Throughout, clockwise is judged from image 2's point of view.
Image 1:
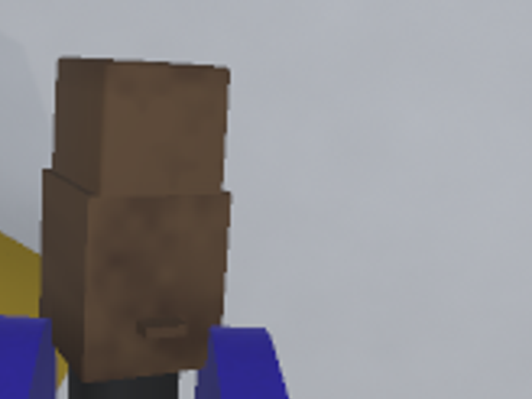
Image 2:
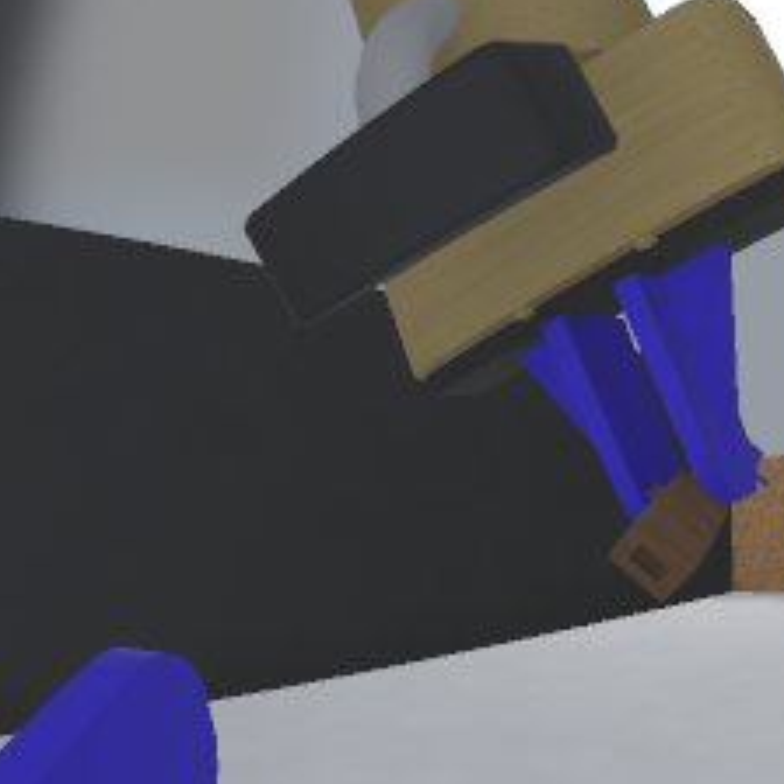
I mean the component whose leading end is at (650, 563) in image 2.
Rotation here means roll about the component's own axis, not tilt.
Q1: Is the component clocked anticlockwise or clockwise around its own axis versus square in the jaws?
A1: anticlockwise
